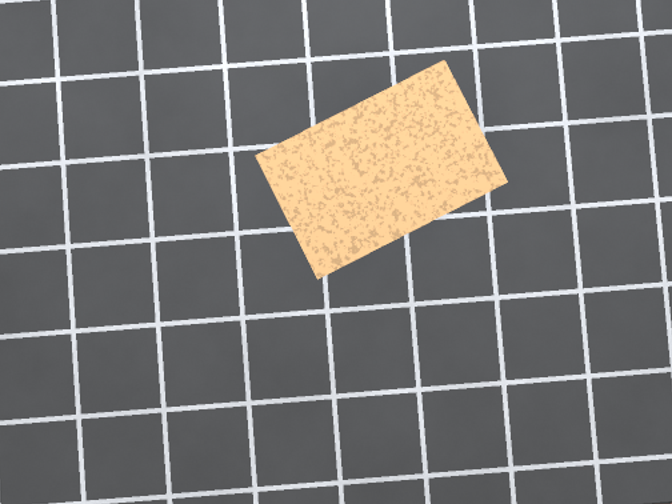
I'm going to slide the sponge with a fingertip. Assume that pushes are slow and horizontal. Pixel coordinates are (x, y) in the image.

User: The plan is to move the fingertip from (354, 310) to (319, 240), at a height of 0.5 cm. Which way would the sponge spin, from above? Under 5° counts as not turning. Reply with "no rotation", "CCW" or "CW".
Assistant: CW
